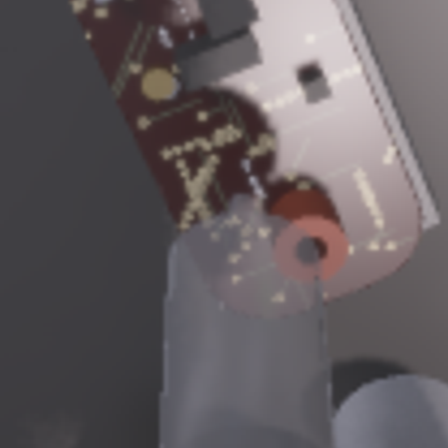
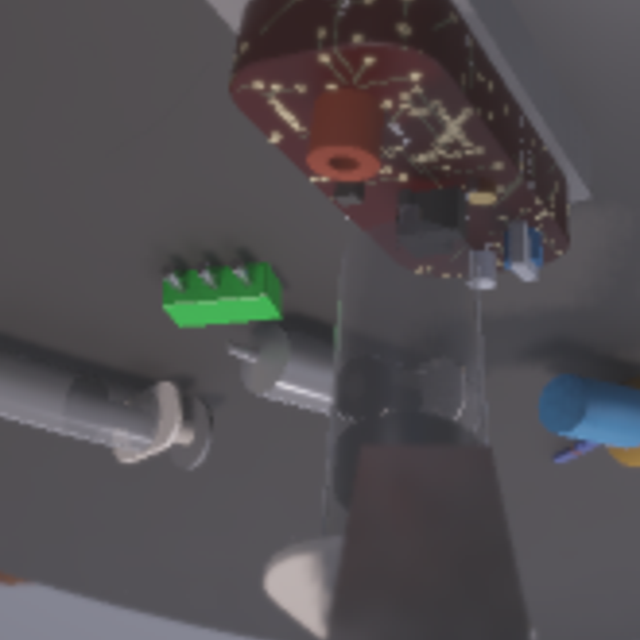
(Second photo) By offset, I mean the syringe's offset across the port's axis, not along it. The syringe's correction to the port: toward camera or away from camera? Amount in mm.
Toward camera, 8.3 mm.
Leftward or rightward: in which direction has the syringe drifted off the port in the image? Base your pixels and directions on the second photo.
Rightward
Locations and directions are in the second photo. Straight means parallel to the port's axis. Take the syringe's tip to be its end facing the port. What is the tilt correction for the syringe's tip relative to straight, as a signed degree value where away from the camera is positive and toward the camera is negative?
-19°
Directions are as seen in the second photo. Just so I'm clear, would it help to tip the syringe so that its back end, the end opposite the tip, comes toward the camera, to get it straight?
No
